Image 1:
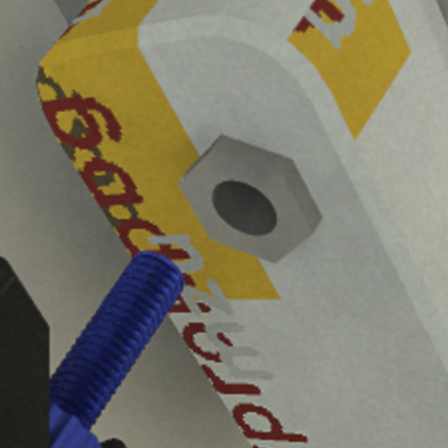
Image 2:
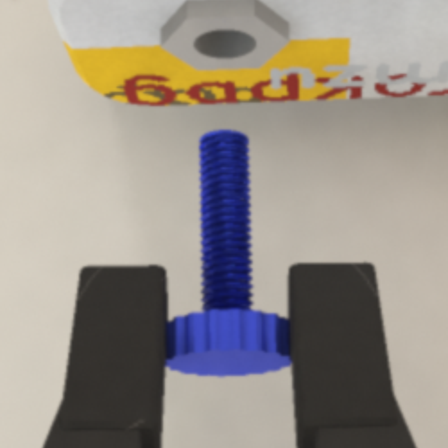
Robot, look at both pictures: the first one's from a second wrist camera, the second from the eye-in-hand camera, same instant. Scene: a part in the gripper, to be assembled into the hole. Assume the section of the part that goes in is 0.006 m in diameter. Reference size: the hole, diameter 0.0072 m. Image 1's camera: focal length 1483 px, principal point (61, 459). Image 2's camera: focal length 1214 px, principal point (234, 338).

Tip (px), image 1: (159, 271)
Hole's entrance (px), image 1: (244, 208)
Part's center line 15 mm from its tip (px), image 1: (84, 383)
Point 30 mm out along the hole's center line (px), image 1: (94, 432)
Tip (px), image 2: (224, 138)
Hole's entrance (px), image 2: (225, 44)
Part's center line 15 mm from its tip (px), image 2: (226, 263)
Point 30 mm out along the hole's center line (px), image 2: (228, 300)
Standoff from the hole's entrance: 9.4 mm
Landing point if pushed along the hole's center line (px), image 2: (223, 63)
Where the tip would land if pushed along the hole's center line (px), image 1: (203, 206)
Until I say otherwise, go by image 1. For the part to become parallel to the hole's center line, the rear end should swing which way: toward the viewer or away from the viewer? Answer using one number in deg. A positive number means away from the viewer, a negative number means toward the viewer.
0
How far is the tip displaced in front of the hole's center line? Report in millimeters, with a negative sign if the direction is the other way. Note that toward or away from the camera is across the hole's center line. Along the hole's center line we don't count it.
-3.4
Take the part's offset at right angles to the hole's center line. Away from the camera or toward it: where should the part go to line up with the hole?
Toward it
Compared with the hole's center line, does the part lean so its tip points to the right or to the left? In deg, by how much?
0 deg
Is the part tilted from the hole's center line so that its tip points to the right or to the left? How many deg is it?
0 deg
